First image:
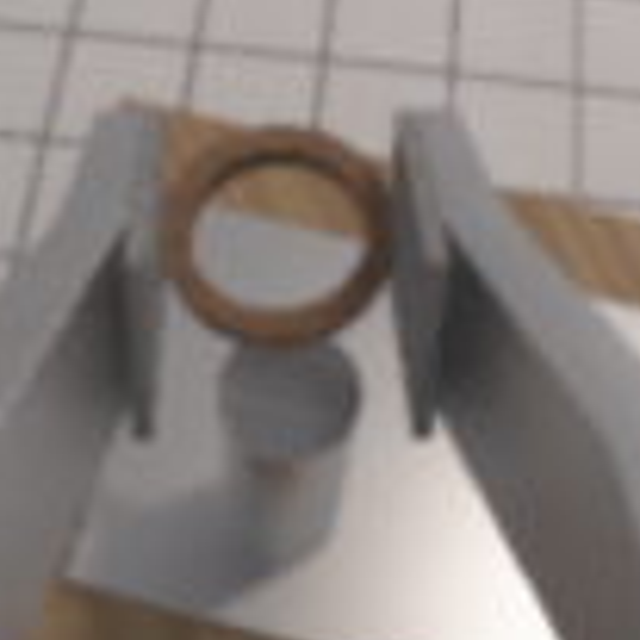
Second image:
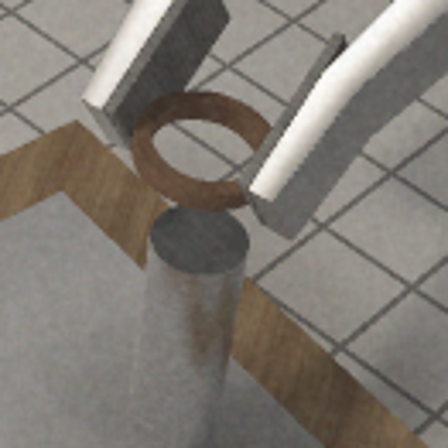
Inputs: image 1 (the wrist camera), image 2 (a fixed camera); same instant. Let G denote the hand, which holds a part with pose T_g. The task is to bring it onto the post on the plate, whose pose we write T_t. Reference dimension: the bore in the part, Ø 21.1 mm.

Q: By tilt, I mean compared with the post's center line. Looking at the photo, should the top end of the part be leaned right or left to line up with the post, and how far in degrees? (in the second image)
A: Left, 5°
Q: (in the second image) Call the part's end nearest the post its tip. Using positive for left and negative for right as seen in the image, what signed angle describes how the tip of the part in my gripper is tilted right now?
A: 5°
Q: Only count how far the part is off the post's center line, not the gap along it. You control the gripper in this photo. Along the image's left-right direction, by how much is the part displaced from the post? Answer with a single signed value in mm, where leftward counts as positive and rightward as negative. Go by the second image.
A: +2 mm
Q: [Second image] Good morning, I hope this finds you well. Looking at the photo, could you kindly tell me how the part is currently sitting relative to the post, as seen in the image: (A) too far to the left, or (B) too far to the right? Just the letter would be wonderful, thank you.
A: A
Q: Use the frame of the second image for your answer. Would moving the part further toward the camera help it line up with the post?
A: No
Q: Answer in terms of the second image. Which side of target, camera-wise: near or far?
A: Near.
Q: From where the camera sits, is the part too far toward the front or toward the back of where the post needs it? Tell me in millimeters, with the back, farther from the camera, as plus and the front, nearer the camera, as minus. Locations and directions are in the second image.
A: -7 mm
